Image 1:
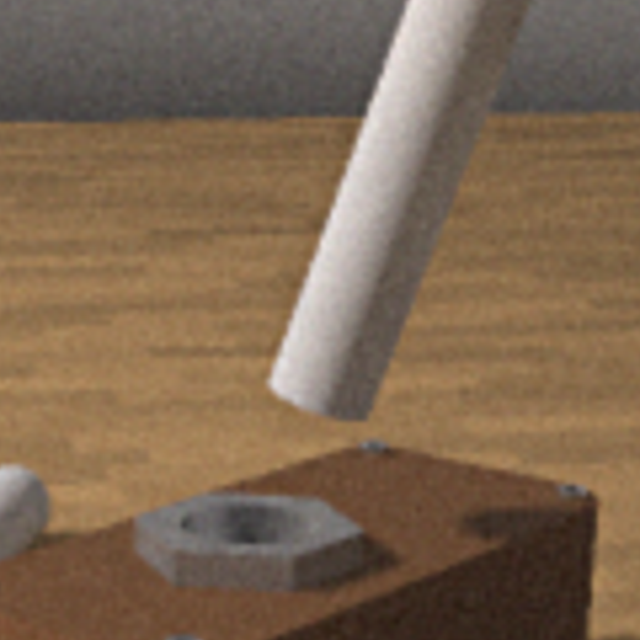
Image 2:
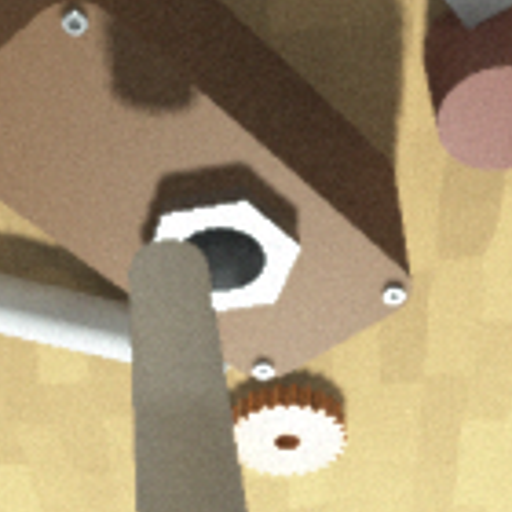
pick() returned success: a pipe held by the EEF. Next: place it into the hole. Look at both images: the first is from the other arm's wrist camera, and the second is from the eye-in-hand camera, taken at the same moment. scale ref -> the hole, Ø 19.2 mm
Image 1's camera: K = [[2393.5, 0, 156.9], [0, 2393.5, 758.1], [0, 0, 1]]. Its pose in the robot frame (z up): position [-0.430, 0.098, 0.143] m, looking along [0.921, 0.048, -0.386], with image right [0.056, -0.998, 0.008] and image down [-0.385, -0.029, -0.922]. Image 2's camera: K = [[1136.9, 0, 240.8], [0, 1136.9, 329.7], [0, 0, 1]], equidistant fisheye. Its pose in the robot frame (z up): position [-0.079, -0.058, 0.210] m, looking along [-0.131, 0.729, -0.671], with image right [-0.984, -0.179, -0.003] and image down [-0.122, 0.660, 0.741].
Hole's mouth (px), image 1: (248, 523)
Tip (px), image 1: (319, 398)
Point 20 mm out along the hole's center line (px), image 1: (252, 385)
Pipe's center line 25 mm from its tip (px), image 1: (381, 234)
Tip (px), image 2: (168, 273)
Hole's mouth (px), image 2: (220, 260)
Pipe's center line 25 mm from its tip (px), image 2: (175, 341)
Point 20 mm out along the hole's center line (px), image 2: (219, 332)
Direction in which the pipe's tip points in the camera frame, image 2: [-0.10, -0.50, 0.86]
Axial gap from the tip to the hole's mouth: 15.4 mm
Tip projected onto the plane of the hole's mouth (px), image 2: (172, 219)
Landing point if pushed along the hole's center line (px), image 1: (315, 502)

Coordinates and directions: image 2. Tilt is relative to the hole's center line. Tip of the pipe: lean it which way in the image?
Right

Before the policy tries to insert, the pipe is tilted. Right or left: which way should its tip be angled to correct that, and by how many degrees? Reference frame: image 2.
Right, 5 degrees

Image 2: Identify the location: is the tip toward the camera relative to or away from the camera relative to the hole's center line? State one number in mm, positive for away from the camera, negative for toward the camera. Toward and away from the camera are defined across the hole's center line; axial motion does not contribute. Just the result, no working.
-10.8

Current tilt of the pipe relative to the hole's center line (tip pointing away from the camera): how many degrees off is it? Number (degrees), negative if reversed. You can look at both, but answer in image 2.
+18

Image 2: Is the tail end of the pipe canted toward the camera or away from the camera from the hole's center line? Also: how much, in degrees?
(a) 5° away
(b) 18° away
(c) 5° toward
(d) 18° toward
d

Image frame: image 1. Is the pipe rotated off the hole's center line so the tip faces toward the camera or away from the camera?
Away

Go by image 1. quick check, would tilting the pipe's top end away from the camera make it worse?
no
